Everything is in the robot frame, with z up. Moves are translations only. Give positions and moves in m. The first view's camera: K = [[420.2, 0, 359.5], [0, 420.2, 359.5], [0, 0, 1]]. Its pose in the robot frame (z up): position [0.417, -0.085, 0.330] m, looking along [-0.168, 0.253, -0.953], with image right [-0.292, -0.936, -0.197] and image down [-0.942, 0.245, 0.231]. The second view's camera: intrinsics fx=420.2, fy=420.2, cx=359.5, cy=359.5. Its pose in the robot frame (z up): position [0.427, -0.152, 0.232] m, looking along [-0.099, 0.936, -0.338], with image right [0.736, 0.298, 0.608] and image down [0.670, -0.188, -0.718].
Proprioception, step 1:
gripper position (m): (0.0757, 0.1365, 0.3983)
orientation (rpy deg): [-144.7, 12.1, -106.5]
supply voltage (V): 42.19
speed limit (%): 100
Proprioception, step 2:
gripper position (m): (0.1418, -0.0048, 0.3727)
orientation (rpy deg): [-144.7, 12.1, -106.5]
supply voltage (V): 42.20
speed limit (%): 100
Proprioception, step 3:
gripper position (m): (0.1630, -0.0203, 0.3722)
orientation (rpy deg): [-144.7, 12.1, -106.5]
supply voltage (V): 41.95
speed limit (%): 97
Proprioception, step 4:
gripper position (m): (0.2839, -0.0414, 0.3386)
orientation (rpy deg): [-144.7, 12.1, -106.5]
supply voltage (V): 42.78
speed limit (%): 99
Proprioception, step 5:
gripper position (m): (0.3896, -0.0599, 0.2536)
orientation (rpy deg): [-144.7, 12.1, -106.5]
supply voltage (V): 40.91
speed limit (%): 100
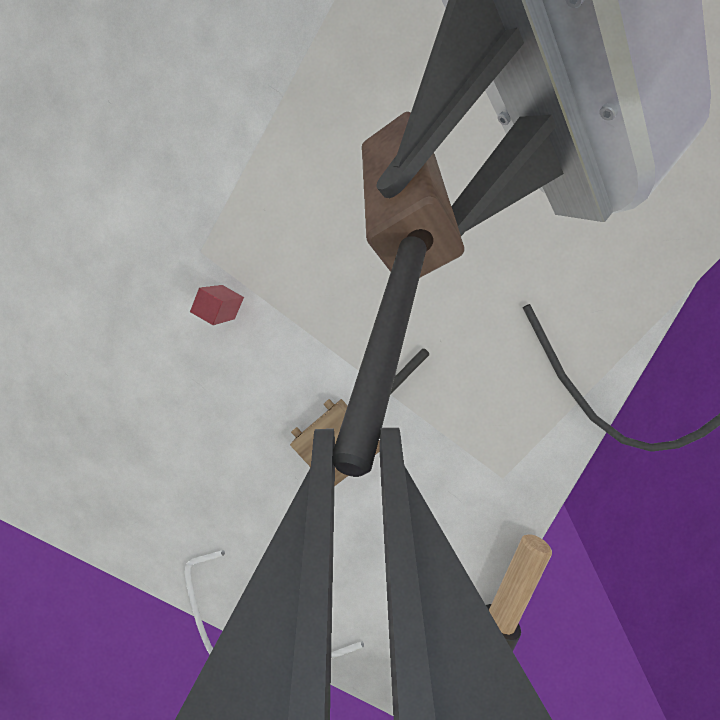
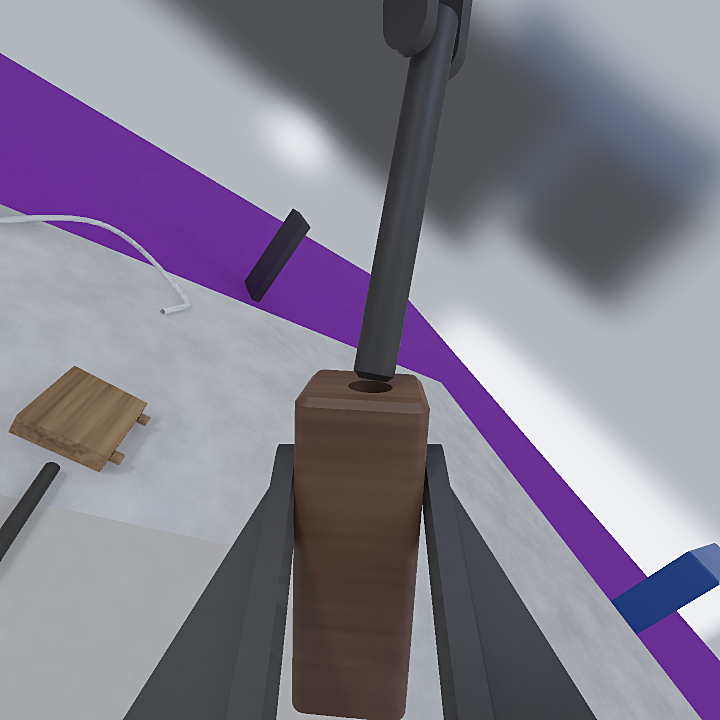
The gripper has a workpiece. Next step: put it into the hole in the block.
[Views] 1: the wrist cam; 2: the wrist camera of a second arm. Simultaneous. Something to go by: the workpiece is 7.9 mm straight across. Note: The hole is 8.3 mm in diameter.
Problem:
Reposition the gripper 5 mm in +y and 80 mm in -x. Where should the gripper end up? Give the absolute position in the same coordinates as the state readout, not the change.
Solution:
(0.3096, -0.0549, 0.2536)

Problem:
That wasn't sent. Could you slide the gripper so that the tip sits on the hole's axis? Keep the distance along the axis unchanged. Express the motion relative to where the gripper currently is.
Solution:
(0.0001, -0.0018, 0.0001)
